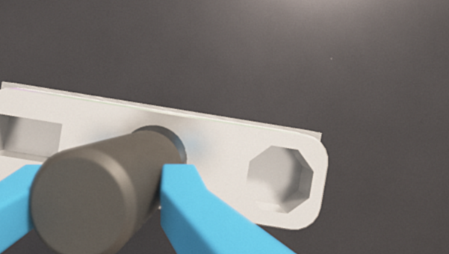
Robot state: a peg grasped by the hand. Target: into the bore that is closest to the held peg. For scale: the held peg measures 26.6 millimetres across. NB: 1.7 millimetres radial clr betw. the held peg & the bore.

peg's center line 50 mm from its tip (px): (96, 196)
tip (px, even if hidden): (147, 166)
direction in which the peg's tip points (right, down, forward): [0.20, -0.02, 0.98]
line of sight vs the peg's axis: 17°
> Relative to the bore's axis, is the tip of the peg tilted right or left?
right
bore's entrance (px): (152, 159)
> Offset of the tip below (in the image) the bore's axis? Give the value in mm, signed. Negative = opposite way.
-1.4
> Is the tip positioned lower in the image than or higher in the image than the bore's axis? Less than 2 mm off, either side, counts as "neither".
neither
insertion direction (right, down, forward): [0.00, -0.02, 1.00]
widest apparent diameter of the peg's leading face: 61 px
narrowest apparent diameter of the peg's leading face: 59 px
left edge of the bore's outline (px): (118, 159)
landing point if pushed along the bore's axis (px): (151, 156)
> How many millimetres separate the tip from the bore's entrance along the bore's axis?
Can't tell exactly when looking along the axis: about 19 to 38 mm. A side view would settle it.
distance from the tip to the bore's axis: 1.5 mm
